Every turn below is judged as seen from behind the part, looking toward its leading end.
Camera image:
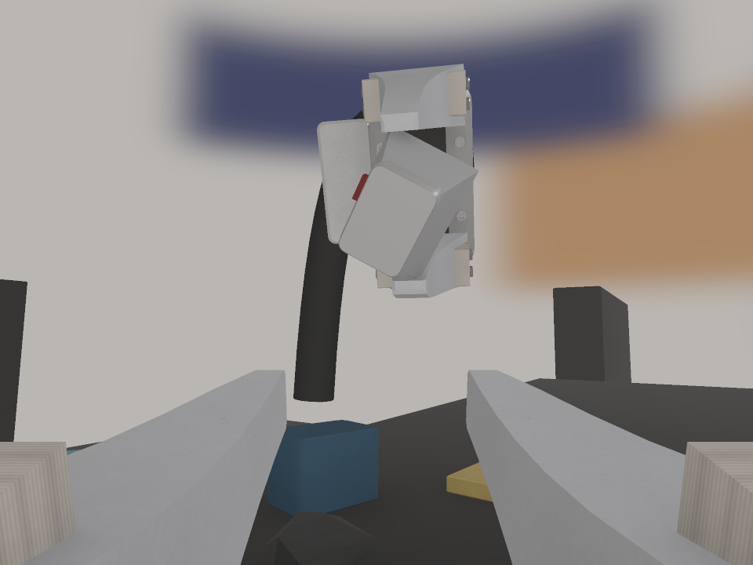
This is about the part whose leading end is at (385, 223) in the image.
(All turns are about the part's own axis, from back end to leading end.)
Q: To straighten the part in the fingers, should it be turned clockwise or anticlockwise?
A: Clockwise

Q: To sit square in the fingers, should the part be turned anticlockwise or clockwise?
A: Clockwise
